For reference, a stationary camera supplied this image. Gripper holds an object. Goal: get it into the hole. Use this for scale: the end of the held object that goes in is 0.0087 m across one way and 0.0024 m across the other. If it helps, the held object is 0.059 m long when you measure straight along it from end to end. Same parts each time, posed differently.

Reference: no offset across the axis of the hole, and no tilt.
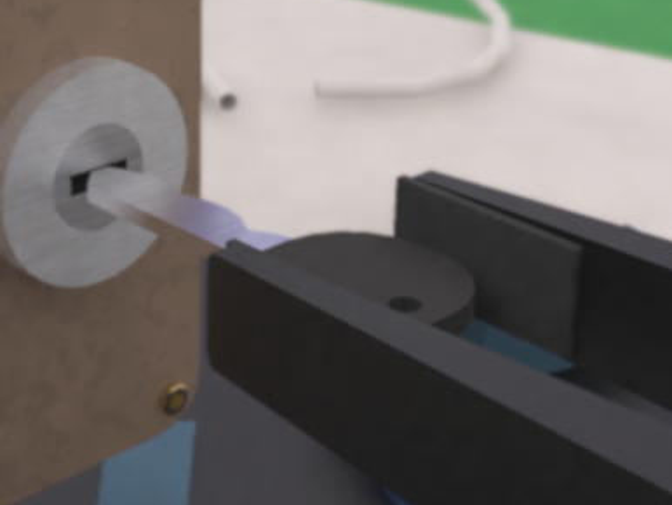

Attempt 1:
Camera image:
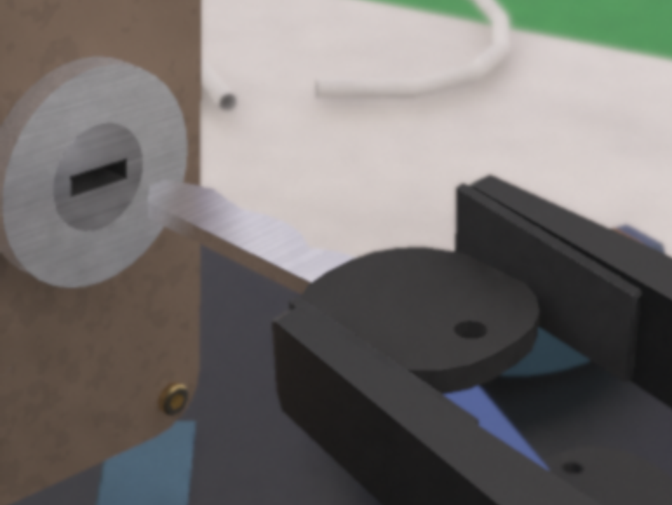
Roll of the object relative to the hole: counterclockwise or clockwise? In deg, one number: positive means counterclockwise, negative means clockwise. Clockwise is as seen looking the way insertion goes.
4.1
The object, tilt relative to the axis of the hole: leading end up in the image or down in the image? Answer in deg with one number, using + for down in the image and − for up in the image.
-1.1
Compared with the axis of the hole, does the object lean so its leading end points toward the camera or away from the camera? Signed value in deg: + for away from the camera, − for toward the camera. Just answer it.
-1.3
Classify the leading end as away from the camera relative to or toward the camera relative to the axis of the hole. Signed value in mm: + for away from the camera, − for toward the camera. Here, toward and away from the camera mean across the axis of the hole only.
4.7
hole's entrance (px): [98, 177]
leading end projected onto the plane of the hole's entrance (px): [127, 177]
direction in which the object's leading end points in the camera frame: [-0.78, -0.34, 0.52]

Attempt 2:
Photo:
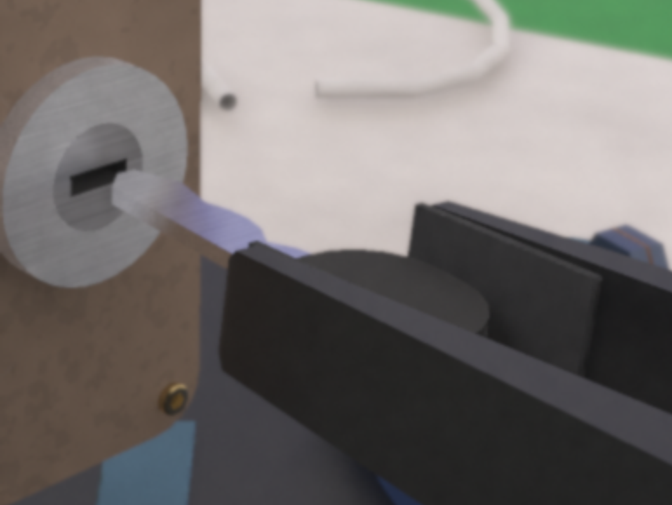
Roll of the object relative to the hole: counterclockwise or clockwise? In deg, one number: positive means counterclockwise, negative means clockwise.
-2.2
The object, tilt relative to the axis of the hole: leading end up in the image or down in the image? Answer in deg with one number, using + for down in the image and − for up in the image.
-3.1
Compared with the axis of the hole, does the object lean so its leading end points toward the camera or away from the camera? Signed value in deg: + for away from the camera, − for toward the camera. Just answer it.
1.6
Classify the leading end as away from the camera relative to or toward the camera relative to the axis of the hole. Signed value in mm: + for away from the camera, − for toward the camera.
1.5
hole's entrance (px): [98, 177]
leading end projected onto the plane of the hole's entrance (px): [110, 173]
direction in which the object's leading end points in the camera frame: [-0.74, -0.35, 0.57]

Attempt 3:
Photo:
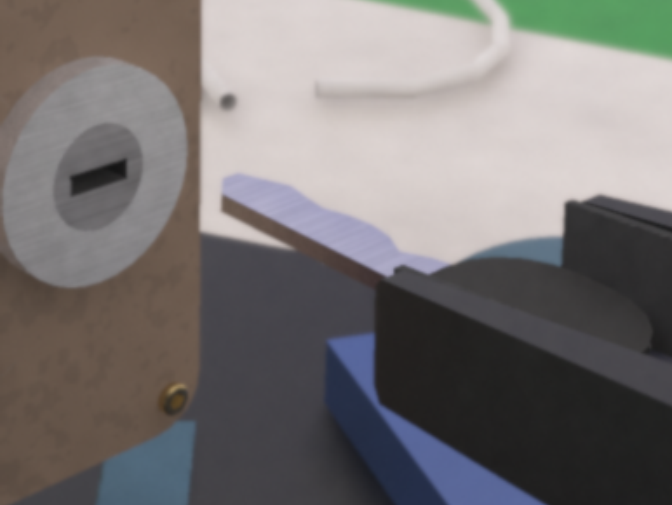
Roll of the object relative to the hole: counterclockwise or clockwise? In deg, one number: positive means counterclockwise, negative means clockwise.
-0.8
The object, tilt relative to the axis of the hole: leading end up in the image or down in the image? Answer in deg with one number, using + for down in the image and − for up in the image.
-2.1
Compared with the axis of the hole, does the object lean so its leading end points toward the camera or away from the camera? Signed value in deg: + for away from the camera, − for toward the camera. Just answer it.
-3.5
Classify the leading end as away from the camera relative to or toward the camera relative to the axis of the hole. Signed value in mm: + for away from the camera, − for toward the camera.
-4.0
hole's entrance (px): [98, 177]
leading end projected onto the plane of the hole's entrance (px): [97, 126]
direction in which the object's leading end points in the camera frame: [-0.79, -0.36, 0.49]
